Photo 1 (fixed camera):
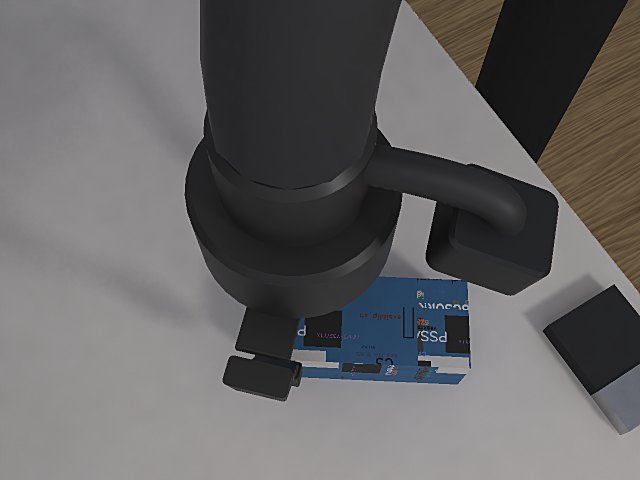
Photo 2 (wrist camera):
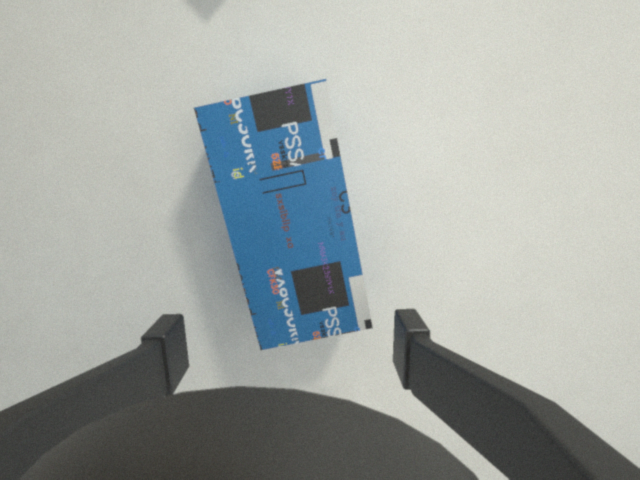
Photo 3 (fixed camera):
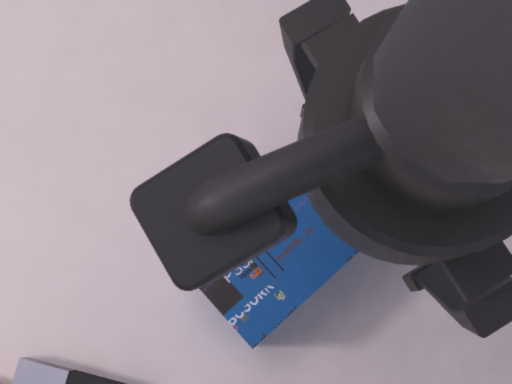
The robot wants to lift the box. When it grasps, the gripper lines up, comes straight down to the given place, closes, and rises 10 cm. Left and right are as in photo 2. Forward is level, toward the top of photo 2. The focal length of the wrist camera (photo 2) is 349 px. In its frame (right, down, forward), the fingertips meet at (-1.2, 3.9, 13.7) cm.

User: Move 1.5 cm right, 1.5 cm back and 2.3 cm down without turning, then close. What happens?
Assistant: A finger catches its edge, and pushes it aside.
